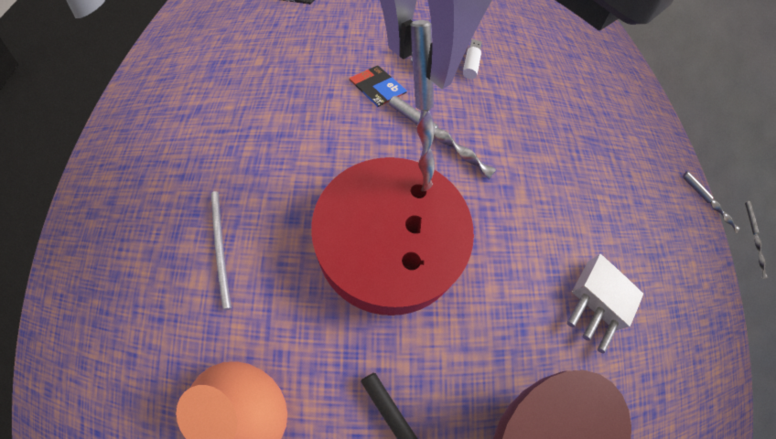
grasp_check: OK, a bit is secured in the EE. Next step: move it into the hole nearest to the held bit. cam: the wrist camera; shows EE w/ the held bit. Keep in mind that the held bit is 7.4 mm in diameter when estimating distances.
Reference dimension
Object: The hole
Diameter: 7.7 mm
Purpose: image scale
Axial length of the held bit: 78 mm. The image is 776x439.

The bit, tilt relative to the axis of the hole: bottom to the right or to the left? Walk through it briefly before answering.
Bottom at (426, 187)
50 mm back along its center line: (423, 90)
If it were straight, that would be at (450, 116)
The difference has a component of 33.3 px to the left
At about 2.72 px/mm, that's 33.3 / 2.72 = 12.2 mm
Its top leans asin(12.2 / 50) = 14° that way, so its bottom points to the right
Final answer: Right
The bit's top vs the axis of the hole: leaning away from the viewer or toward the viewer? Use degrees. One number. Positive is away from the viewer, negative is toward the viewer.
+15
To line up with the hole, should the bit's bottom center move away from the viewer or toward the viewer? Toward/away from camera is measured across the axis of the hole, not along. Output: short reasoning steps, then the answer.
Bottom at (426, 187), hole at (418, 191)
Gap along the axis ≈ 0.8 mm
Pushed straight in, it lands at (426, 187)
Its miss has a component of 5.5 px away from the viewer
Scale that way ≈ 1.8 px/mm
Offset = 5.5 / 1.8 = 3.1 mm
Final answer: Toward
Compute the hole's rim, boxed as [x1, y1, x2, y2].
[410, 184, 426, 198]
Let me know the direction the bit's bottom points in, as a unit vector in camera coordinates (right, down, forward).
[0.09, 0.68, 0.73]
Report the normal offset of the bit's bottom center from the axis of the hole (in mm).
4.4 mm
